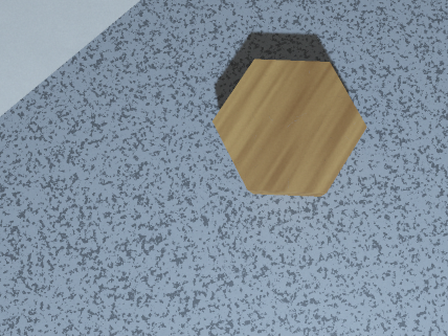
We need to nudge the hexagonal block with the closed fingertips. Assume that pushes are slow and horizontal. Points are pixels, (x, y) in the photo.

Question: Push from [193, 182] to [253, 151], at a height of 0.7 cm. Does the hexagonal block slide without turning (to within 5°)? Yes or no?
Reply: Yes
